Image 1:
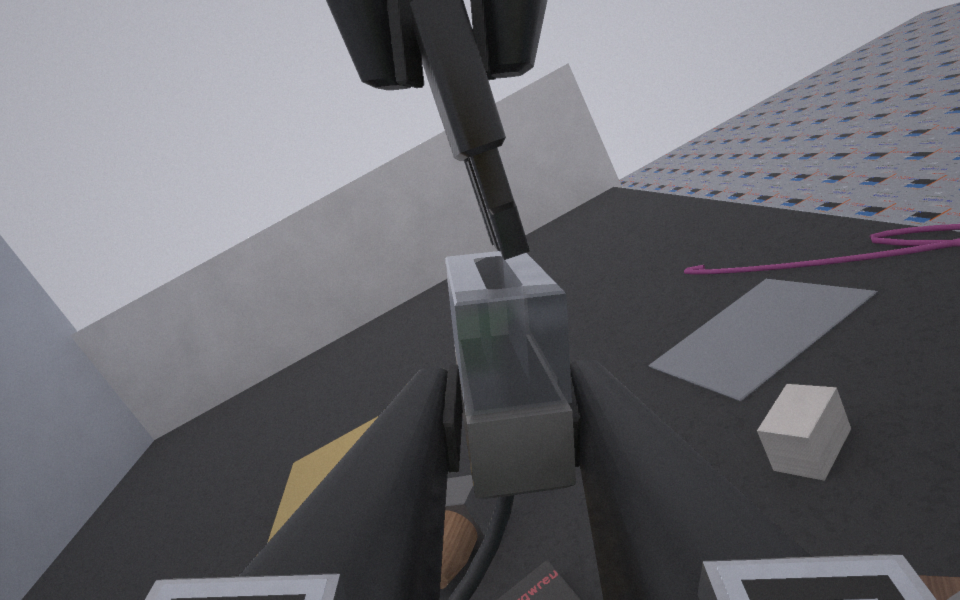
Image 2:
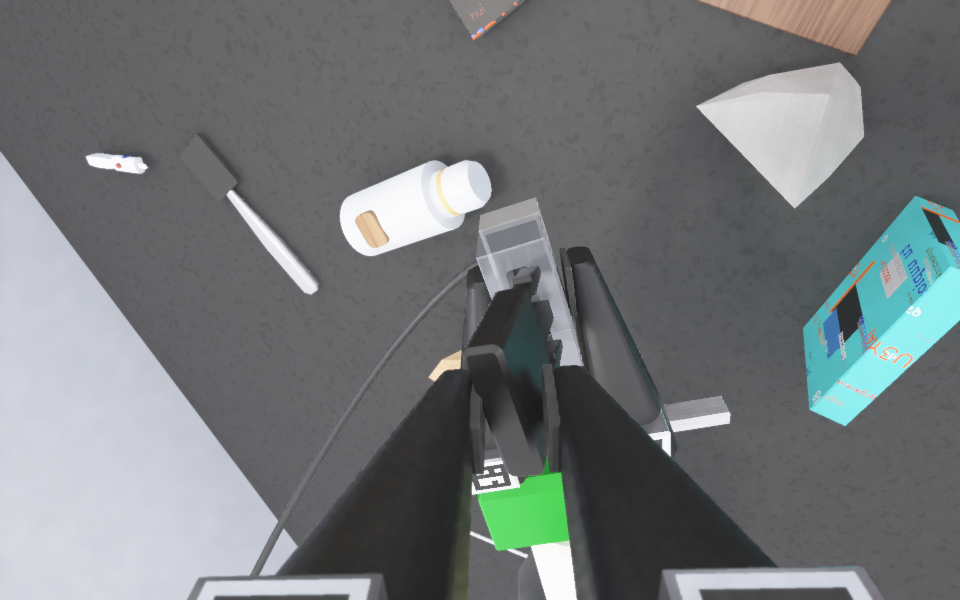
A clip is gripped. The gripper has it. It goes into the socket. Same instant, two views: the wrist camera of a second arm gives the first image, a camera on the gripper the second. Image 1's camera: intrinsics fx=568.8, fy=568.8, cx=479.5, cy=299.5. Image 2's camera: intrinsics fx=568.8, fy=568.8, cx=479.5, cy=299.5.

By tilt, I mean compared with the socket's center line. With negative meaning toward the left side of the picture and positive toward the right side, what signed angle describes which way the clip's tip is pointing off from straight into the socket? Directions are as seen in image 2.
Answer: +13°
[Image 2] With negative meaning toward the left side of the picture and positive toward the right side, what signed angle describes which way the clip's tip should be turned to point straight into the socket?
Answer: -13°
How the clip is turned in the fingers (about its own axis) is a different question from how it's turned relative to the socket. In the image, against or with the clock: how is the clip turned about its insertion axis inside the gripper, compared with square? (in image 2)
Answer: against the clock
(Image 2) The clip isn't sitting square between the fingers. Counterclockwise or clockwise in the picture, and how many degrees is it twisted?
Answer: Counterclockwise, 15°
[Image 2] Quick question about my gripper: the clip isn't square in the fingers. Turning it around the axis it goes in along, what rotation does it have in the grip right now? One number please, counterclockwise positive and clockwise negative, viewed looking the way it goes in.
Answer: 15°
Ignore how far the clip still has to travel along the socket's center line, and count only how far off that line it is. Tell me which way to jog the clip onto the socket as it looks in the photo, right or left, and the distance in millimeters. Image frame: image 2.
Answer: Left, 2.6 millimeters
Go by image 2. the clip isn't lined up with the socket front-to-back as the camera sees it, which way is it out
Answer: forward, toward the camera
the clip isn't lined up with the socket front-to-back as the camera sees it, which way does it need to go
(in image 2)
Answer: back, away from the camera
